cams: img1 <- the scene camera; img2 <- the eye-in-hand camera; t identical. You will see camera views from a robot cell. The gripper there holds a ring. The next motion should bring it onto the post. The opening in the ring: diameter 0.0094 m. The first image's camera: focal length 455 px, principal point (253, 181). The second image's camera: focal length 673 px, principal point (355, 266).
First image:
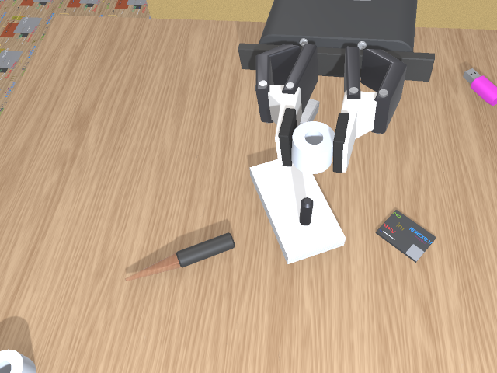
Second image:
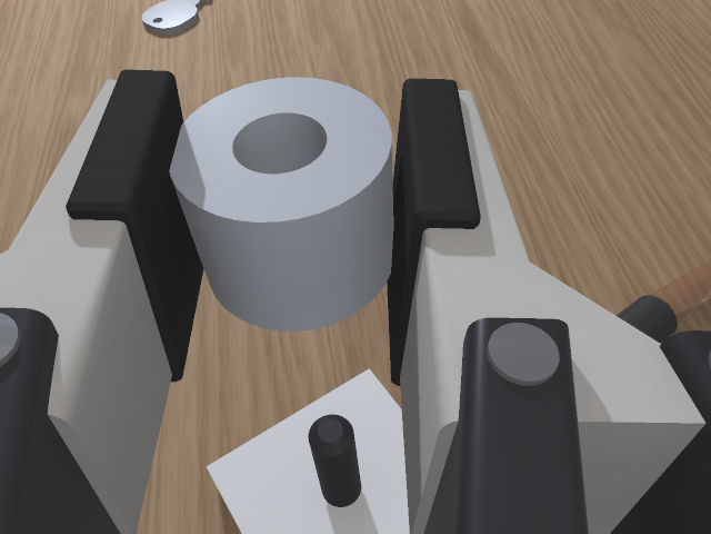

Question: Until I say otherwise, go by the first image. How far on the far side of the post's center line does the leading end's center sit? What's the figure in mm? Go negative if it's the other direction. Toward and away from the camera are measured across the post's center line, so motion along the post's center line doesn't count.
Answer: 0

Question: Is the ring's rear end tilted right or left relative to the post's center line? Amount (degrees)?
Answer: 0.0°

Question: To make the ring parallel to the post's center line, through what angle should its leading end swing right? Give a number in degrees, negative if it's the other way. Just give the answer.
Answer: 0.0

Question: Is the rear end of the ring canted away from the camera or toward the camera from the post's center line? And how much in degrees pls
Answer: Toward, 0.3°

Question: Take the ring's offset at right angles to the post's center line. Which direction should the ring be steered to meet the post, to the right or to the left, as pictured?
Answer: It should be steered to the right.

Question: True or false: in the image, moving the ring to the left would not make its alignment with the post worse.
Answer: False
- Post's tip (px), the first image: (307, 201)
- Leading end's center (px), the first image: (311, 157)
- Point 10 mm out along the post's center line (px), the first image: (308, 192)
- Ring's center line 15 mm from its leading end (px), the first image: (313, 140)
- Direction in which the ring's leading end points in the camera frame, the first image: [0.03, 0.56, 0.83]
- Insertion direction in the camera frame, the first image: [0.03, 0.57, 0.82]
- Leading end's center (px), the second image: (301, 255)
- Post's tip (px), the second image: (330, 430)
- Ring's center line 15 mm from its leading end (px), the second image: (282, 157)
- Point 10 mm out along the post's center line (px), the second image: (324, 401)
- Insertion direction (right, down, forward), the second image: [0.06, 0.64, 0.76]
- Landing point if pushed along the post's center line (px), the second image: (333, 429)
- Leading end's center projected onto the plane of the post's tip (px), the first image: (306, 201)

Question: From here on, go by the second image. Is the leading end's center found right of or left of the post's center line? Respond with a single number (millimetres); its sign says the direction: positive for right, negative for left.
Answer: 1
